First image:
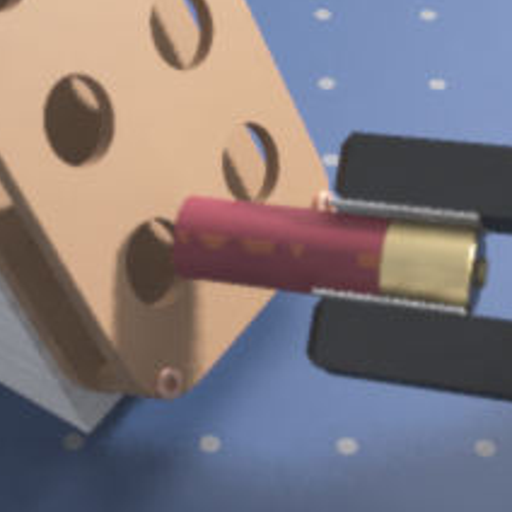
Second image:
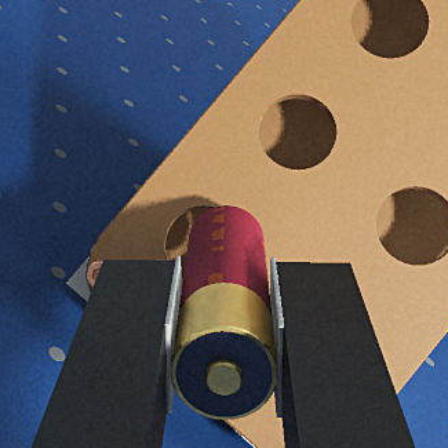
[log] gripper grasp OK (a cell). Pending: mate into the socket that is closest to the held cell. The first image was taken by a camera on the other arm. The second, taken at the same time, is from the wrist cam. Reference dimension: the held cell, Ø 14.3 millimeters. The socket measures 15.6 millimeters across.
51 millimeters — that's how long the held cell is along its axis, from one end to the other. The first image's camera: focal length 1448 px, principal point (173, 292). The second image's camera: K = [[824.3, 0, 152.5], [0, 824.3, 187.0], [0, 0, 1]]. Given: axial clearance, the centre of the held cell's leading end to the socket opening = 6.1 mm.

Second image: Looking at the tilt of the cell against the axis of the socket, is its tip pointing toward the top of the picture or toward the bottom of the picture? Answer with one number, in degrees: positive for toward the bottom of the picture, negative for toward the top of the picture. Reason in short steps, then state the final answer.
Tip at (226, 240)
50 mm back along its center line: (223, 375)
If it were straight, that would be at (229, 208)
The difference has a component of 166.1 px toward the bottom of the picture
At about 7.61 px/mm, that's 166.1 / 7.61 = 21.8 mm
Its back end leans asin(21.8 / 50) = 26° that way, so its tip points toward the top of the picture
Answer: -26

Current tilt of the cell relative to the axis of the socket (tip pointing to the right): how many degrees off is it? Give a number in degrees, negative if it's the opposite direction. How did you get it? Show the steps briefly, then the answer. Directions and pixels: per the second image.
Tip at (226, 240)
50 mm back along its center line: (223, 375)
If it were straight, that would be at (229, 208)
The difference has a component of 7.2 px to the left
At about 7.58 px/mm, that's 7.2 / 7.58 = 0.9 mm
Its back end leans asin(0.9 / 50) = 1° that way, so its tip points to the right
Answer: 1

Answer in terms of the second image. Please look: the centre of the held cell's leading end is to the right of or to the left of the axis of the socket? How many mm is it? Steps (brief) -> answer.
Tip at (226, 240), socket at (203, 244)
Gap along the axis ≈ 6.1 mm
Pushed straight in, it lands at (226, 242)
Its miss has a component of 22.9 px to the right
Scale that way ≈ 5.05 px/mm
Offset = 22.9 / 5.05 = 4.5 mm
Answer: 4.5 mm right
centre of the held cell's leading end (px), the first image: (186, 236)
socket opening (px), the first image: (158, 262)
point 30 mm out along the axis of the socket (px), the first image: (287, 264)
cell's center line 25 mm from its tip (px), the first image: (326, 253)
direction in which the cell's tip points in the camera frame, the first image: [-0.93, -0.13, 0.35]
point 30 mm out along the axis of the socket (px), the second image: (199, 229)
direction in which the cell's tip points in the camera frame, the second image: [0.09, -0.30, 0.95]
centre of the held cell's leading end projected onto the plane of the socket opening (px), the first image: (161, 236)
